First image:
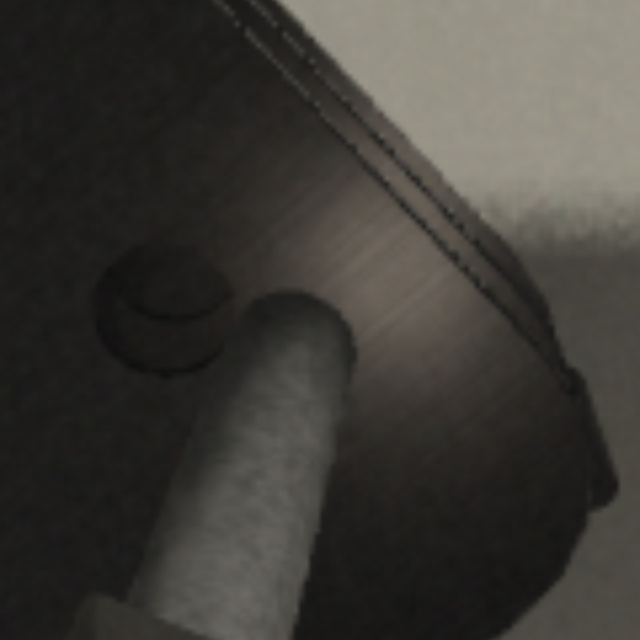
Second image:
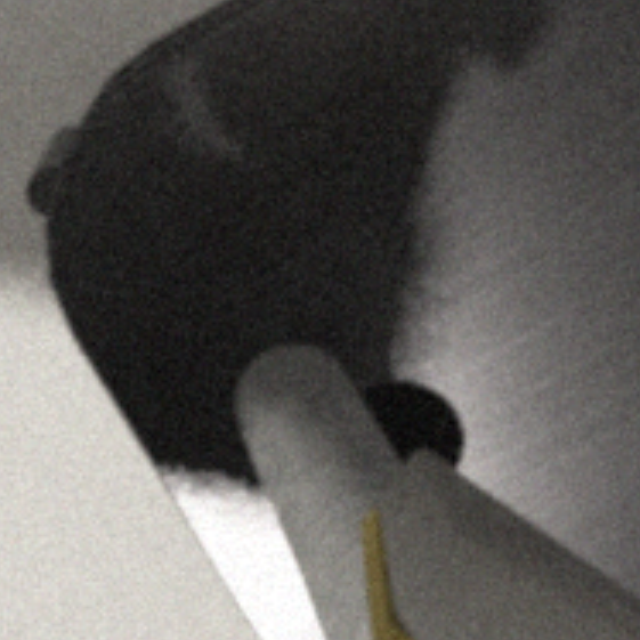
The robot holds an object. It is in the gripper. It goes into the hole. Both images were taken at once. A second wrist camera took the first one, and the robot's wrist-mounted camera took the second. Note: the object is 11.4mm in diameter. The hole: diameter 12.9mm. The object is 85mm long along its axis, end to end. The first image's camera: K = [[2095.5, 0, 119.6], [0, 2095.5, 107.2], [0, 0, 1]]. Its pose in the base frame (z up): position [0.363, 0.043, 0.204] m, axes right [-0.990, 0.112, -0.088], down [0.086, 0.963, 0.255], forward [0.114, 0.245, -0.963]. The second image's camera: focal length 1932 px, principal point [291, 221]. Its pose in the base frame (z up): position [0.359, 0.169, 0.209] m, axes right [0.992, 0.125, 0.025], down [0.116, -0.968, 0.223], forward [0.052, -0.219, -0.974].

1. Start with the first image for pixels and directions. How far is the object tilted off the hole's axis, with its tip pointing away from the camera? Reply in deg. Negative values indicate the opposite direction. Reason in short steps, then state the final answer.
Tip at [292, 350]
30 mm back along its center line: [242, 511]
If it were straight, that would be at [288, 497]
The difference has a component of 20.3 px away from the camera
At about 12.26 px/mm, that's 20.3 / 12.26 = 1.7 mm
Its rear end leans asin(1.7 / 30) = 3° that way, so its tip points toward the camera
So: -3
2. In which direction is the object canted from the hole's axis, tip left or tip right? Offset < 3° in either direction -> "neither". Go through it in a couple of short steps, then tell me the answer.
Tip at [292, 350]
30 mm back along its center line: [242, 511]
If it were straight, that would be at [288, 497]
The difference has a component of 44.0 px left
At about 13.41 px/mm, that's 44.0 / 13.41 = 3.3 mm
Its rear end leans asin(3.3 / 30) = 6° that way, so its tip points right
So: Right
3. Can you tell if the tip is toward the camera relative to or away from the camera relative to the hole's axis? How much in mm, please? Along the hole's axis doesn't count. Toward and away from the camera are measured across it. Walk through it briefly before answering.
The first image: tip at [292, 350], hole at [163, 310]
The second image: tip at [293, 401], hole at [400, 442]
Let g be the gap along the axis, d the offset away from the first image's camera, and s the offset to the right in the first image
s ≈ 11.7 mm
In the first image it looks 1.2 mm out along the axis: 0.35 g + 0.93 d - 0.08 s = 1.2
In the second image it looks -6.2 mm out along the axis: 0.34 g - 0.8 d - 0.5 s = -6.2
Solving: g = 2.3 mm, d = 1.4 mm
So: Away, 1.4 mm
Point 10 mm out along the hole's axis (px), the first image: [155, 351]
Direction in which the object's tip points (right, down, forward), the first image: [0.20, -0.29, 0.93]
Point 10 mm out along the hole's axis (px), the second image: [408, 478]
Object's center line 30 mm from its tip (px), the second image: [347, 508]
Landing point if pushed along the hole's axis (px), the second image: [292, 393]
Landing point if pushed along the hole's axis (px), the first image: [292, 340]
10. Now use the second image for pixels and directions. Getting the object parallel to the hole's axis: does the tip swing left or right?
Right
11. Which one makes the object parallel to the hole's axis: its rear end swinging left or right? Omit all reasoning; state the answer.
Left
